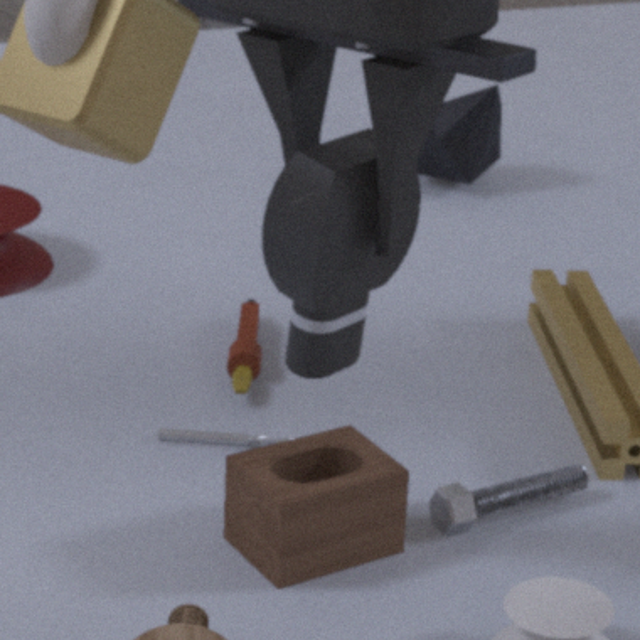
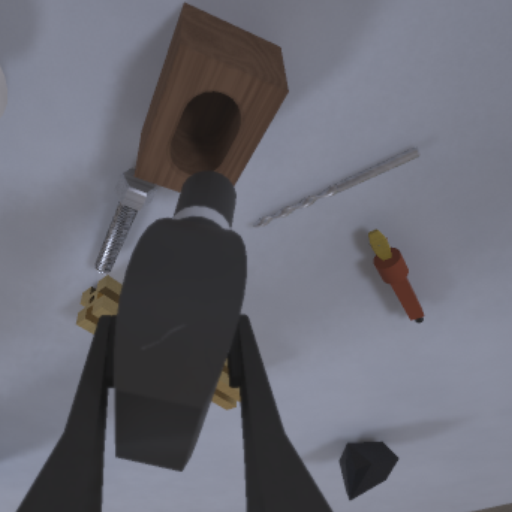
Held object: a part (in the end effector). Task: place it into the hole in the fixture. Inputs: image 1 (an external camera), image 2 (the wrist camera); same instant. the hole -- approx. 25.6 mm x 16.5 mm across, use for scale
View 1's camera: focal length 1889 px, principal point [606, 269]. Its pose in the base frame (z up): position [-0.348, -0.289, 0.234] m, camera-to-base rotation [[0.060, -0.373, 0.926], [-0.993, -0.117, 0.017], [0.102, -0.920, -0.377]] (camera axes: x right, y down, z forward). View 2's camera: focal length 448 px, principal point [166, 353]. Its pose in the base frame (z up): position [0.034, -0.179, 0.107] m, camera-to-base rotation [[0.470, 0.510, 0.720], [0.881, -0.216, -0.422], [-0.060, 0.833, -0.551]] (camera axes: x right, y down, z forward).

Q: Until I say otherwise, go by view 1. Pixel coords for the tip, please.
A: [322, 360]
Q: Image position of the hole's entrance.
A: [318, 462]
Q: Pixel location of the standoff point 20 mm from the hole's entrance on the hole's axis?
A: [321, 395]
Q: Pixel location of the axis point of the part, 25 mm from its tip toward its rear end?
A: [334, 279]
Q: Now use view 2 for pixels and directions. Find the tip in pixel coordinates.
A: [205, 209]
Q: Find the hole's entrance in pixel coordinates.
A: [204, 138]
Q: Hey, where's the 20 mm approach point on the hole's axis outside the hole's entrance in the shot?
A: [203, 182]
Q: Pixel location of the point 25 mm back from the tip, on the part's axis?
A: [189, 280]
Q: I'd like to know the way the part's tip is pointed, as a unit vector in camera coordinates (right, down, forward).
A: [0.19, -0.79, 0.58]
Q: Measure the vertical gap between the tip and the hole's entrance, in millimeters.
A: 29.8
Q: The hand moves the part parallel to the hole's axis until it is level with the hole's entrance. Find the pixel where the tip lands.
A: [206, 141]
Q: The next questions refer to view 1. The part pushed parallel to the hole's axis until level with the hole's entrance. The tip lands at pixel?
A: [317, 460]
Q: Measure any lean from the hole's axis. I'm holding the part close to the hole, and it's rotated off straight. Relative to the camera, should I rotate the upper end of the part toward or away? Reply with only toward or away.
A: away
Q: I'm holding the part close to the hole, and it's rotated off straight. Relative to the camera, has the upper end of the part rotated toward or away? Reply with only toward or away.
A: toward
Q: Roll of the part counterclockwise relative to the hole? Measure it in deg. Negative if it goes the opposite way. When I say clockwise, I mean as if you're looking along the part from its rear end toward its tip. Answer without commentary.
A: +15
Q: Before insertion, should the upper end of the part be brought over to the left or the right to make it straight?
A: left
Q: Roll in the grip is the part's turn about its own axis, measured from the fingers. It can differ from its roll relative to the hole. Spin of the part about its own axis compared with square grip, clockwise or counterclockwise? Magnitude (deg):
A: 6° clockwise
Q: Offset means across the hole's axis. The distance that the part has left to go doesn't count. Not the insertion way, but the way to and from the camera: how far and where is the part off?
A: 1.1 mm too far from the camera
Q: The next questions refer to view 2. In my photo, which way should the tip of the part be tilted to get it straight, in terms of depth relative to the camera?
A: Toward the camera
